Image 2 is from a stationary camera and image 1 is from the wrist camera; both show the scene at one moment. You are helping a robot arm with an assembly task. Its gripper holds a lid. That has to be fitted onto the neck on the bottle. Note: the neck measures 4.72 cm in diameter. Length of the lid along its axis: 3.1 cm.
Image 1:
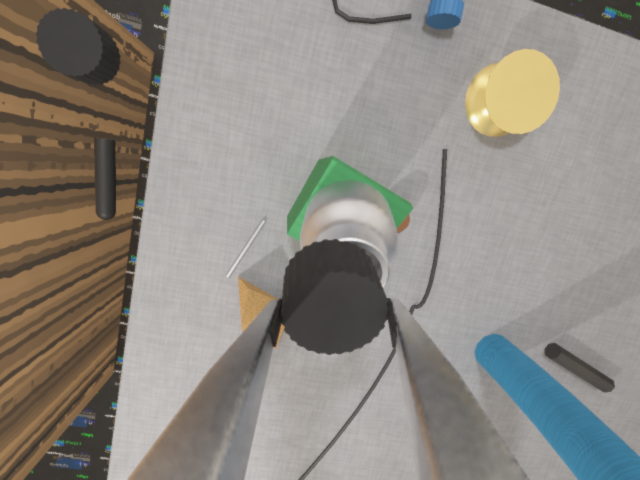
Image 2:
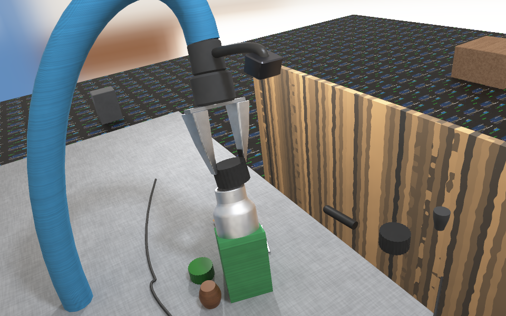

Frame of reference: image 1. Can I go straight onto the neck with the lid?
No. Tilt the lid's rear end 7° left, pivoting on its leading end. Shift the lid 10.8 mm right and 0.6 mm to the near side. Then push it straight on.
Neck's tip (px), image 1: [348, 274]
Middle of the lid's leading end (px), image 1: [330, 279]
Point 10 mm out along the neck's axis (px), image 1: [349, 284]
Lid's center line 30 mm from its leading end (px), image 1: [335, 315]
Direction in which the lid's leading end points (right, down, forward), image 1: [-0.06, -0.47, 0.88]
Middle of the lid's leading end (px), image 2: [233, 181]
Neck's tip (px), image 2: [229, 187]
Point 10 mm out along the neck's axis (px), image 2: [228, 180]
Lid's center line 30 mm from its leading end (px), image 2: [228, 163]
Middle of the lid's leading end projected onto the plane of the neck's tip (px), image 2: [234, 184]
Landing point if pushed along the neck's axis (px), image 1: [330, 274]
